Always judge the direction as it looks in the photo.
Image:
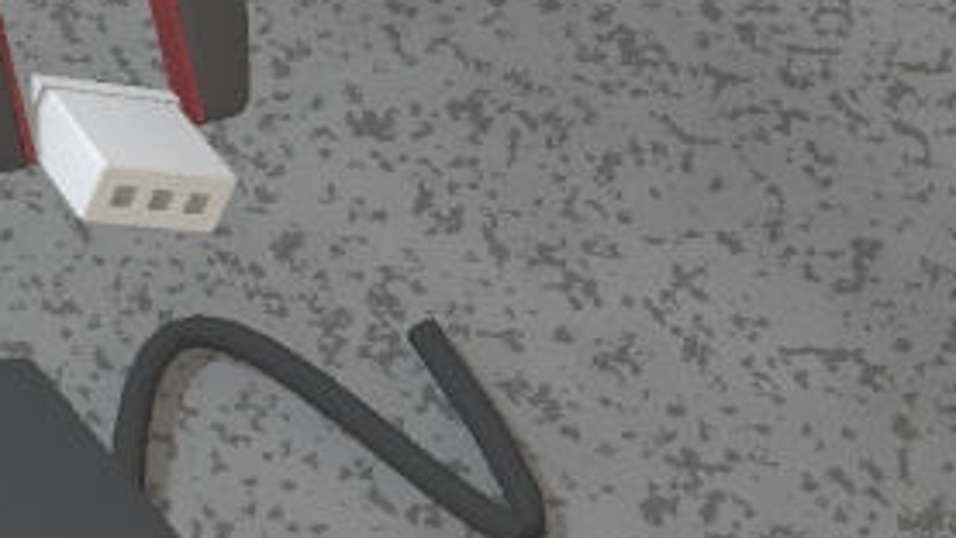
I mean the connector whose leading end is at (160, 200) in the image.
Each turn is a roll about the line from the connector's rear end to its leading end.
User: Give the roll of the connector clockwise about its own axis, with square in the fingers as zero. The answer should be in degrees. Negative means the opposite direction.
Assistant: 21.4

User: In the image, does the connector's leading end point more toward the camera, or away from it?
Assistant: toward

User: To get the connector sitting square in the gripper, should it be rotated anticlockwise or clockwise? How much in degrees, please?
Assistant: 21.4° anticlockwise
